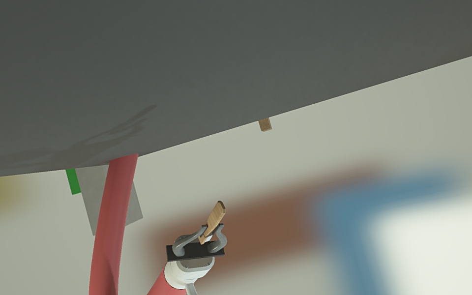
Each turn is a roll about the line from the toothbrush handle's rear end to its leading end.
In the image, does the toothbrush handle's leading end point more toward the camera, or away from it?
Toward
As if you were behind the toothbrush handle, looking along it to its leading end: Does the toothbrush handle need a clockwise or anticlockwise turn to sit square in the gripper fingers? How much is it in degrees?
15 deg anticlockwise
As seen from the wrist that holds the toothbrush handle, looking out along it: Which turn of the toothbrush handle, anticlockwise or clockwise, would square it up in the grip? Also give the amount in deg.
15 deg anticlockwise
